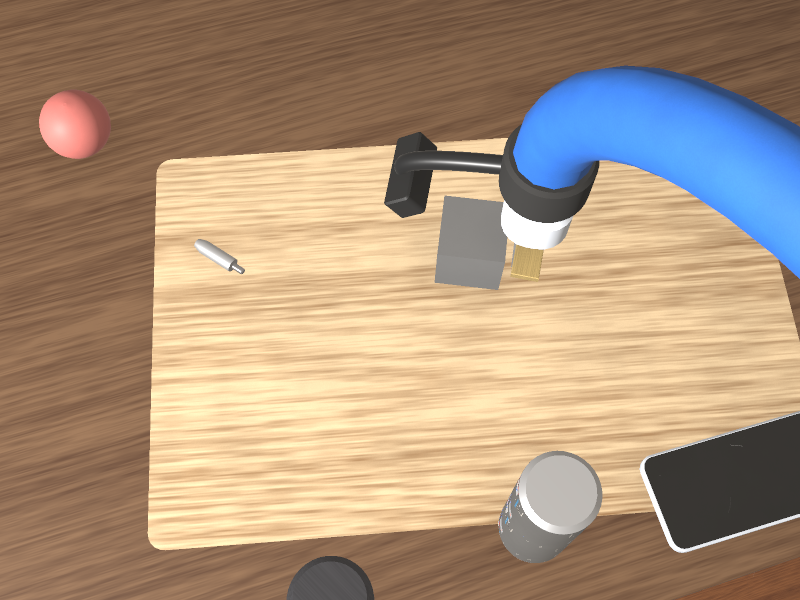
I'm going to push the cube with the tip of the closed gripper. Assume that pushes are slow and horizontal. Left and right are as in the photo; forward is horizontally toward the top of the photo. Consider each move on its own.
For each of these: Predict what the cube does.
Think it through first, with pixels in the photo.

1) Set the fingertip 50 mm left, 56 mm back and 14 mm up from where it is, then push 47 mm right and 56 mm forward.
Center of mass: [471, 243]
Path: [465, 316] to [521, 253]
Looking along the push, its line passes 37 mm right of the center of mass.
Pushing on the right turns it counterclockwise.
Answer: It slides, and turns counterclockwise by about 40° (seen from above).

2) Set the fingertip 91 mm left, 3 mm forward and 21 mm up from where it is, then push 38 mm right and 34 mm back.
Center of mass: [471, 243]
Path: [412, 246] to [460, 284]
Looking along the push, its line passes 37 mm right of the center of mass.
Pushing on the right turns it counterclockwise.
Answer: It slides, and turns counterclockwise by about 40° (seen from above).
